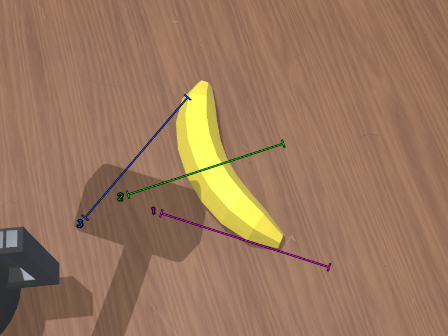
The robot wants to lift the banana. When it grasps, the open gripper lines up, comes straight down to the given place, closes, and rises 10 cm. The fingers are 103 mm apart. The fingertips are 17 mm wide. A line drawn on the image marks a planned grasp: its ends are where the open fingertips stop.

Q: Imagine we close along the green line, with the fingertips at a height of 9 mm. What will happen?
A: It's held firmly, and lifts cleanly.
